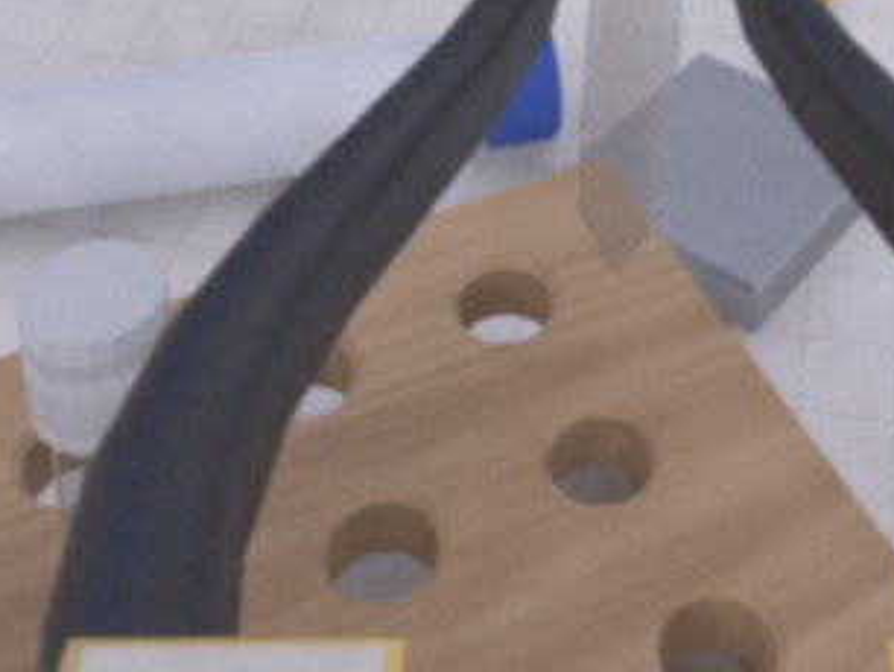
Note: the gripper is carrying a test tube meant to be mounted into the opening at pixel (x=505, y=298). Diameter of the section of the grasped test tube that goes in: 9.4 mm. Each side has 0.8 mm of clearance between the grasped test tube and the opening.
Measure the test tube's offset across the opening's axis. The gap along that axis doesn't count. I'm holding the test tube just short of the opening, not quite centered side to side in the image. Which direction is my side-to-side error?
Rightward.
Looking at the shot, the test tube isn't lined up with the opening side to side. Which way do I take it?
Left
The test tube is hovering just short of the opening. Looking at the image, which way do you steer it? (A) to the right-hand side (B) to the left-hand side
B
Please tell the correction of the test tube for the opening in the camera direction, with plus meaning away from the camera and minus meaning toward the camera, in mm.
+4.8 mm
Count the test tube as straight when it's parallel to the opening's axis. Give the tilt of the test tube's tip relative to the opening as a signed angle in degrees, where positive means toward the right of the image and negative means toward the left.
-2°
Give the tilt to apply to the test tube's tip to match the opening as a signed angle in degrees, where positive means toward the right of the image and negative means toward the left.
+2°
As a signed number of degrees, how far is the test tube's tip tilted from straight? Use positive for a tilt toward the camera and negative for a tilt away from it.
+3°
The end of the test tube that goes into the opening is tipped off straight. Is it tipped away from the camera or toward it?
toward
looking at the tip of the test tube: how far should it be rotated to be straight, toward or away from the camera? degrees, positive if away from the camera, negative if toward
+3°
